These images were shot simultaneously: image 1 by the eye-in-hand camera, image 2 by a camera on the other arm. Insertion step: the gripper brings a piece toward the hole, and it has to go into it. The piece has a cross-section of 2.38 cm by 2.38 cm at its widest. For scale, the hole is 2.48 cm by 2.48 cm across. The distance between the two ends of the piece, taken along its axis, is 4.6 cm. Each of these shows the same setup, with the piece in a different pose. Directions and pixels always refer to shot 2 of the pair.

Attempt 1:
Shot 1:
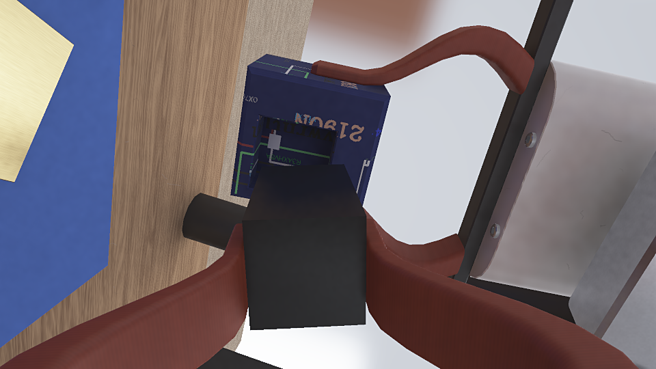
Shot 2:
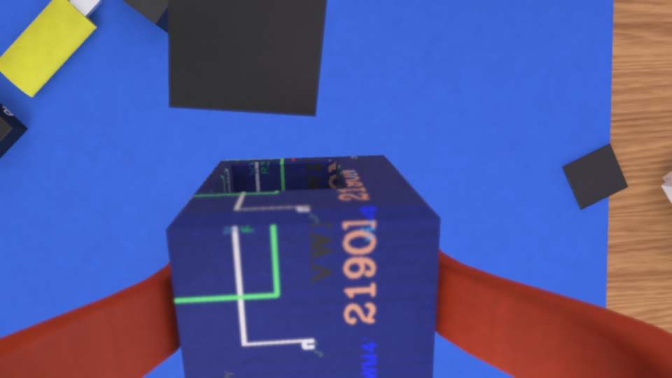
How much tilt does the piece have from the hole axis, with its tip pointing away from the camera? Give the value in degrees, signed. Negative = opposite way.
+4.1

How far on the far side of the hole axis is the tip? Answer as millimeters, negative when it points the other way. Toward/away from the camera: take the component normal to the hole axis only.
-6.0

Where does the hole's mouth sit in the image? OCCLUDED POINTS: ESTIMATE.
(282, 174)

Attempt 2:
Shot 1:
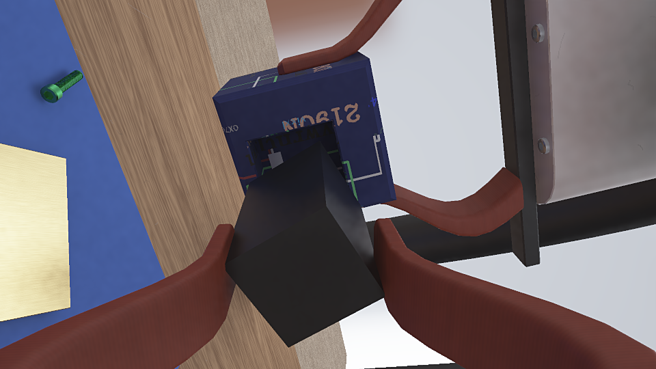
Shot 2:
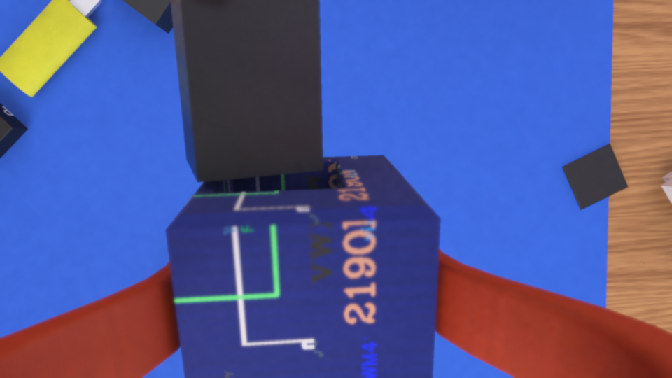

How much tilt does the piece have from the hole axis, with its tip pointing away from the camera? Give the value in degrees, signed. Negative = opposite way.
-1.2

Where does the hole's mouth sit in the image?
(282, 174)
